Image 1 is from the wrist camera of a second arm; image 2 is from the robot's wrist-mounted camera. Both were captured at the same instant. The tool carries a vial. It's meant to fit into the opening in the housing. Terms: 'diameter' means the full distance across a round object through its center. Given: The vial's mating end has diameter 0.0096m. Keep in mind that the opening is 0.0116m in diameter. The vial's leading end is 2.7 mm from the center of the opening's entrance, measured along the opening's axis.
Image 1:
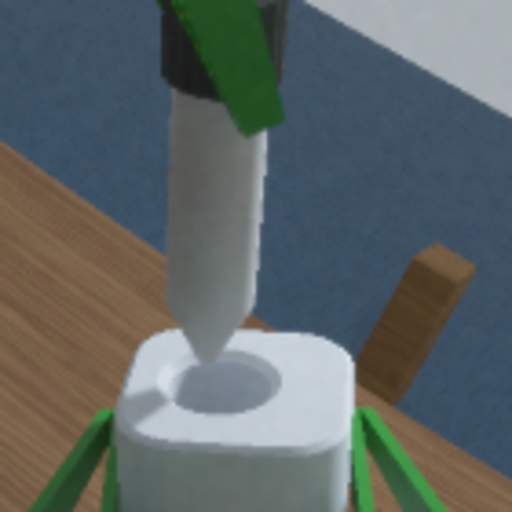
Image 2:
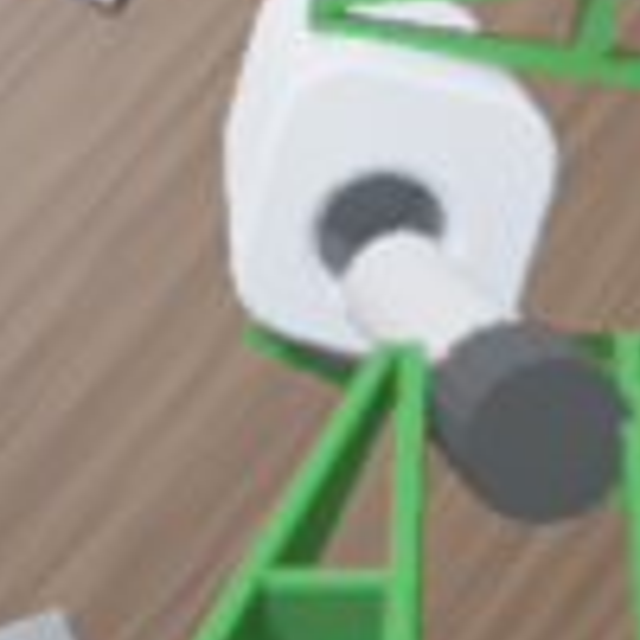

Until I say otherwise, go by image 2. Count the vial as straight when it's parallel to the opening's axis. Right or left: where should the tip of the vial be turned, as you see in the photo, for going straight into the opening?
right
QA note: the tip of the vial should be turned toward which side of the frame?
Right
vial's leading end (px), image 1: (206, 356)
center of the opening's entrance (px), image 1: (219, 380)
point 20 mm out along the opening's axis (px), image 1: (219, 222)
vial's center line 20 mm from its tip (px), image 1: (214, 211)
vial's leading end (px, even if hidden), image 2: (375, 264)
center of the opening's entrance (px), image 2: (385, 241)
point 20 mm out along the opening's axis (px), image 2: (407, 311)
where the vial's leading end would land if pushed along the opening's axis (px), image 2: (373, 255)
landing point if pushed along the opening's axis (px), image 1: (206, 376)
